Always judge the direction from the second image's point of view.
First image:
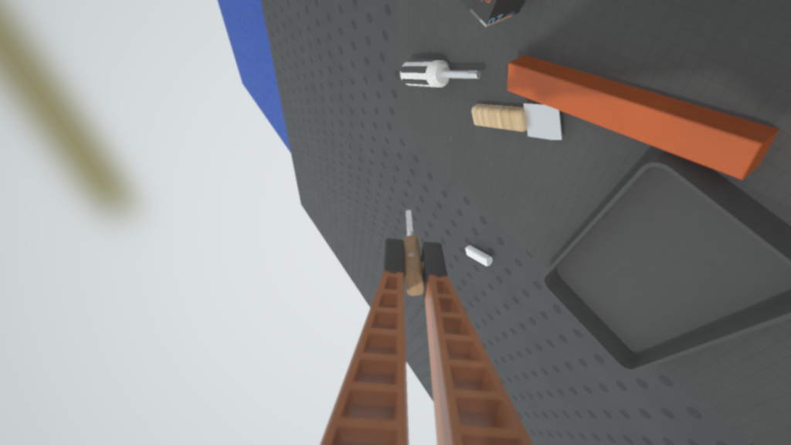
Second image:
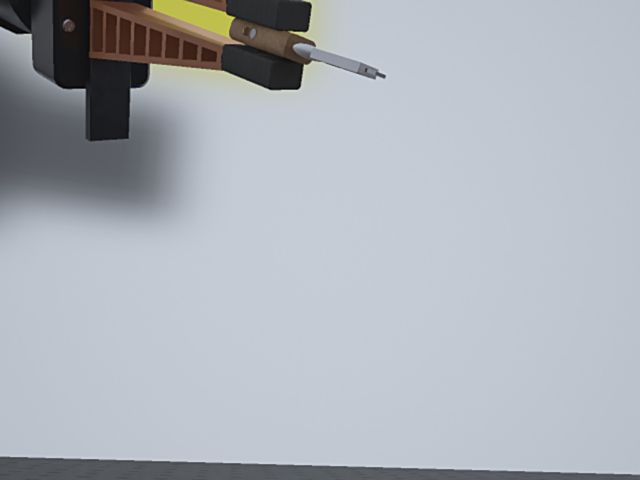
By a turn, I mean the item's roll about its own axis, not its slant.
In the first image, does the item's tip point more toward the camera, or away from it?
Away
